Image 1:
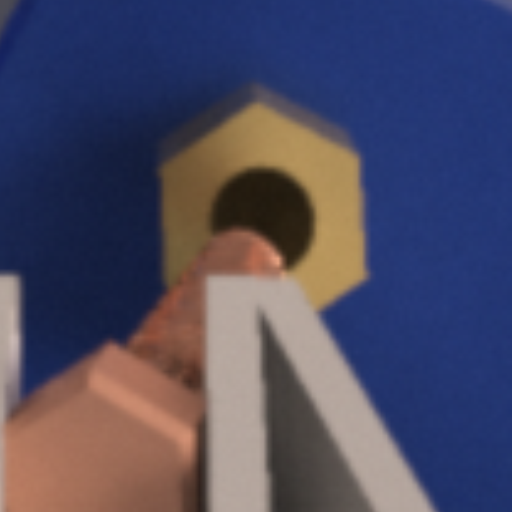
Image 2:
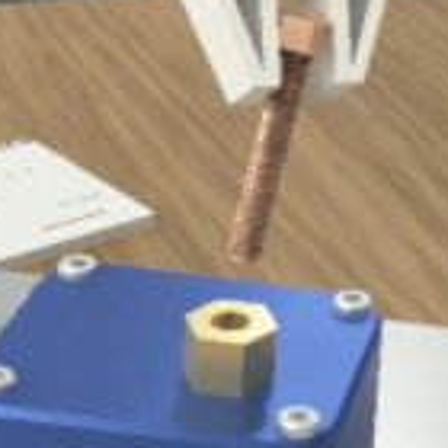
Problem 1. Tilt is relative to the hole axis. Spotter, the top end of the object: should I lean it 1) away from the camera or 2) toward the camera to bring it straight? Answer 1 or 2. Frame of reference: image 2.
2

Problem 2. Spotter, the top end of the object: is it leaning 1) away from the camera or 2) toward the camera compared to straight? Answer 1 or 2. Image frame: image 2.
1

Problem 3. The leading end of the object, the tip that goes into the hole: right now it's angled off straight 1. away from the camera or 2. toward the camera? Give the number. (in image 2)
2

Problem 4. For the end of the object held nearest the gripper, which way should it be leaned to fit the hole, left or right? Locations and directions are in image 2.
left

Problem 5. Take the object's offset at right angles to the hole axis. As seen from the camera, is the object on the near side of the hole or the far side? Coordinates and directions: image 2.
far

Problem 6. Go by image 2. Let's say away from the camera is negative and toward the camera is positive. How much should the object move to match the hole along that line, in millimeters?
+1.4 mm

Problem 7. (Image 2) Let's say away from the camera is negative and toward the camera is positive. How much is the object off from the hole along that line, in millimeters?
-1.4 mm

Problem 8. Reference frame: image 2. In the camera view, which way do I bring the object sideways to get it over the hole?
To the left

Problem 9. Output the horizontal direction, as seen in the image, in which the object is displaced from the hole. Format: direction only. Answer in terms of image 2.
right

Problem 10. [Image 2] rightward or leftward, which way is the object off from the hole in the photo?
rightward
